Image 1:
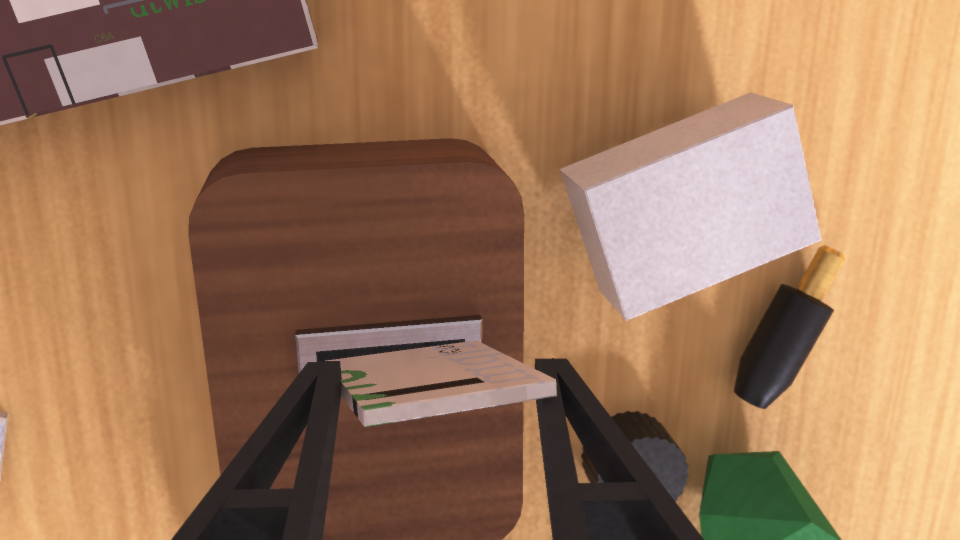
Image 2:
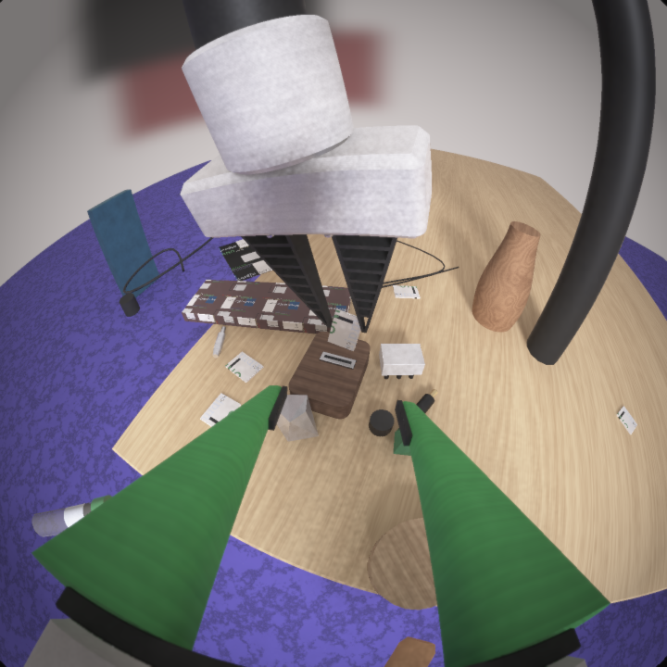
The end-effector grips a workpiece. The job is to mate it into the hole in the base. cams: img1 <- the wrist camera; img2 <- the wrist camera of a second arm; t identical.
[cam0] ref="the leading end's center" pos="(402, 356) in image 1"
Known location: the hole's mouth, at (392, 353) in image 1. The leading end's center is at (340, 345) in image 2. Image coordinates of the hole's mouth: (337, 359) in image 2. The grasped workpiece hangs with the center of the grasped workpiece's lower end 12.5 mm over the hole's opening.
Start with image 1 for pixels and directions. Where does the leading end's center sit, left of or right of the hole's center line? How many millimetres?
1.6 mm right

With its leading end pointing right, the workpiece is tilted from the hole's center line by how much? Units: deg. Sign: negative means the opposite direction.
-10

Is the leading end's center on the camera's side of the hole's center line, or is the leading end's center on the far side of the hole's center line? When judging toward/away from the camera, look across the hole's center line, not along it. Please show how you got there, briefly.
Image 1: leading end at (402, 356), hole at (392, 353)
Image 2: leading end at (340, 345), hole at (337, 359)
Let g be the gap along the axis, d the offset away from image 1's camera, and s the offset to the right in image 1
s ≈ 1.6 mm
In image 1 it looks 0.8 mm out along the axis: 0.43 g + 0.9 d - 0.01 s = 0.8
In image 2 it looks 11.6 mm out along the axis: 0.65 g - 0.75 d - 0.14 s = 11.6
Solving: g = 12.4 mm, d = -5.0 mm
Answer: camera's side

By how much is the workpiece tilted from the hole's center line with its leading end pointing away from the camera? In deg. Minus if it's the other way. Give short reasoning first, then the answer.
Leading end at (402, 356)
30 mm back along its center line: (459, 399)
If it were straight, that would be at (426, 461)
The difference has a component of 48.0 px towards the camera
At about 7.2 px/mm, that's 48.0 / 7.2 = 6.7 mm
Its tail end leans asin(6.7 / 30) = 13° that way, so its leading end points away from the camera
Answer: 13

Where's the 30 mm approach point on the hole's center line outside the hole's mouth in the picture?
(410, 445)

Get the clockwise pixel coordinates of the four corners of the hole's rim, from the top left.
(315, 351), (465, 338), (465, 355), (317, 369)

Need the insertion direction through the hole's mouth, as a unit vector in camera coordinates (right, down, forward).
[-0.18, -0.33, 0.93]

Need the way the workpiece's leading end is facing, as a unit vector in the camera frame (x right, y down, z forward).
[-0.31, -0.07, 0.95]

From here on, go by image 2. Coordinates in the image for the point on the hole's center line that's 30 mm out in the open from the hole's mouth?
(338, 335)

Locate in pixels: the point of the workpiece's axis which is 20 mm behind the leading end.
(346, 326)

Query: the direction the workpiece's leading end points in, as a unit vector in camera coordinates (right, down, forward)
[-0.21, 0.81, 0.54]

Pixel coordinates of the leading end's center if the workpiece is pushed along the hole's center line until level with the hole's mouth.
(340, 355)

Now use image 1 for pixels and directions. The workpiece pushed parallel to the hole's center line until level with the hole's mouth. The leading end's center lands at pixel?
(395, 325)
